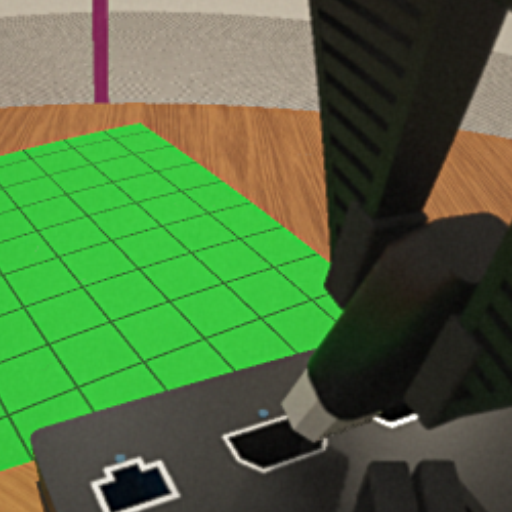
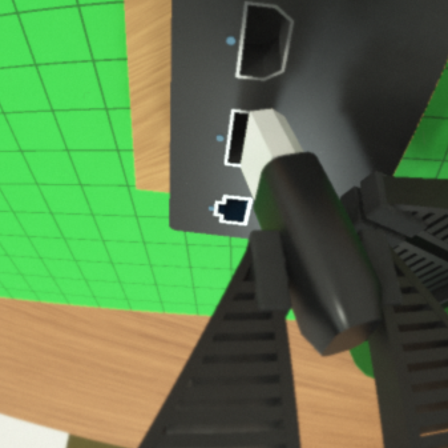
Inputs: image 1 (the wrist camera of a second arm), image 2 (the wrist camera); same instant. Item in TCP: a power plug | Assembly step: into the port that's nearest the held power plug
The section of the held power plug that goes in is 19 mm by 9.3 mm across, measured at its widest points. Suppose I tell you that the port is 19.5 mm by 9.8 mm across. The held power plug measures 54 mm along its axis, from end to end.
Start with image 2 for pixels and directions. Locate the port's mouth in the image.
(248, 140)

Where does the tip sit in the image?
(262, 137)

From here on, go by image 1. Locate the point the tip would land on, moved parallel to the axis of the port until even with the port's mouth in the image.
(324, 436)

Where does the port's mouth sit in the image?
(281, 440)

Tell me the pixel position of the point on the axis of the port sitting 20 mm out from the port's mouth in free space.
(297, 368)

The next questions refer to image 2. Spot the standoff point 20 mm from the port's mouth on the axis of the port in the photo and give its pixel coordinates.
(246, 197)

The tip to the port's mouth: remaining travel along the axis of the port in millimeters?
7.6 mm

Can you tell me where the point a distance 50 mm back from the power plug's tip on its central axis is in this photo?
(343, 319)

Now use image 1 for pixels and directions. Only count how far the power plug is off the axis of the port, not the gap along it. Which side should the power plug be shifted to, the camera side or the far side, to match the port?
The camera side, 4.1 mm.

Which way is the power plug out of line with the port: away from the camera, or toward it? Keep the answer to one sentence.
It is out of line away from the camera.

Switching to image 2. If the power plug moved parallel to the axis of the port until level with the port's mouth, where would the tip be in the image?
(262, 117)

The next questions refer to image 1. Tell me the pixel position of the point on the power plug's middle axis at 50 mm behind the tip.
(464, 263)

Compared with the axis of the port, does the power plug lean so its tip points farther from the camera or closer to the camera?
farther

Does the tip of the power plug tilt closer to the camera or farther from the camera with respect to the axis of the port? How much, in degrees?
farther, 16 deg

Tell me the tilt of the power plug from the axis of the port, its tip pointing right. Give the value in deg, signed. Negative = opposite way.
-13

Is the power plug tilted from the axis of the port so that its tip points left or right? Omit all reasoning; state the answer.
left

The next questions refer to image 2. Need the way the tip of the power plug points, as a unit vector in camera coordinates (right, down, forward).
[-0.21, -0.79, 0.58]

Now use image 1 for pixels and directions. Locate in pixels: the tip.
(332, 411)

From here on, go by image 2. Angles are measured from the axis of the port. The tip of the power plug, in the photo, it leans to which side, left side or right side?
left

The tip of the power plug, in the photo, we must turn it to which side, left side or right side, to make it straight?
right
